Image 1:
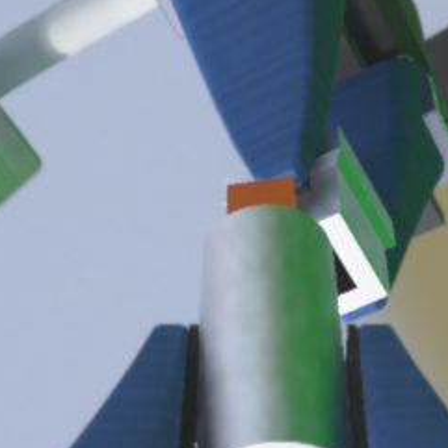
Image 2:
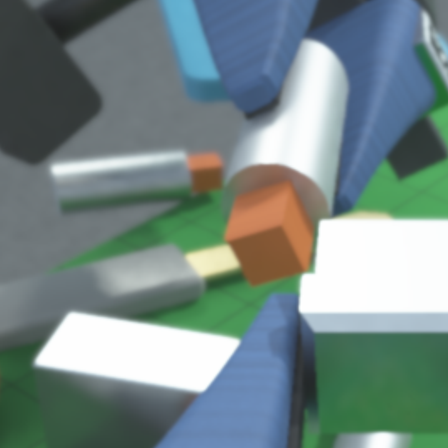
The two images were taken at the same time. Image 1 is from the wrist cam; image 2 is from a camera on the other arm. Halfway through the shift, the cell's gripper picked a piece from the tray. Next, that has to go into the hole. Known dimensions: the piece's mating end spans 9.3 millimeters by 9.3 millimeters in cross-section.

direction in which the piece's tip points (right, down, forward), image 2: [-0.03, 0.64, -0.77]
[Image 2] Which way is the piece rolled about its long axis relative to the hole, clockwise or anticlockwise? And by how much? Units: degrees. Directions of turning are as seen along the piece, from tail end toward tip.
20 degrees clockwise
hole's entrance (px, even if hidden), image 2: (386, 272)
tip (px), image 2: (266, 257)
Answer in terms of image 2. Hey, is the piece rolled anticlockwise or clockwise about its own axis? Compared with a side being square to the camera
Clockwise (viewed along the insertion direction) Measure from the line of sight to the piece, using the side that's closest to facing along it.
clockwise
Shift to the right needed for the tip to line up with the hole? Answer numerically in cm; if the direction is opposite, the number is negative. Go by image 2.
1.76
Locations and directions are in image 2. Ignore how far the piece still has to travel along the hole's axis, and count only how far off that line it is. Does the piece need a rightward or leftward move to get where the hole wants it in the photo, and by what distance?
Rightward, 17.6 mm
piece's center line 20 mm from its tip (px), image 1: (268, 292)
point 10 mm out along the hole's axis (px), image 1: (315, 316)
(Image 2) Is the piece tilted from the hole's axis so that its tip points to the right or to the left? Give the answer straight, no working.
left
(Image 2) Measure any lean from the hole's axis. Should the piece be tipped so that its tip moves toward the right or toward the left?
Its tip should move toward the right.
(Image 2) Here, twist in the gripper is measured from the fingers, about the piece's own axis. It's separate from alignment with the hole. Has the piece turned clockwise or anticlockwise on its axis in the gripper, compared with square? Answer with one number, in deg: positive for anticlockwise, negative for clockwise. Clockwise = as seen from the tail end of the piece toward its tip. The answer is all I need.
8
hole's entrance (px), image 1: (313, 277)
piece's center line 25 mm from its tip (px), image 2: (284, 169)
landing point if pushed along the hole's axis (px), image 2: (263, 277)
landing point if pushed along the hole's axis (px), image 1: (264, 187)
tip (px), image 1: (264, 206)
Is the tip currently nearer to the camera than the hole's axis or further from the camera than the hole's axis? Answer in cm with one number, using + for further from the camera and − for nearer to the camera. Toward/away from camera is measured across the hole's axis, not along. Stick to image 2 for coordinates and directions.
0.25
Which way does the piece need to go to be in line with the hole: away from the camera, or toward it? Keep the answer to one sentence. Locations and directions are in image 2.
It needs to go toward the camera.
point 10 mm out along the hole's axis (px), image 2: (386, 233)
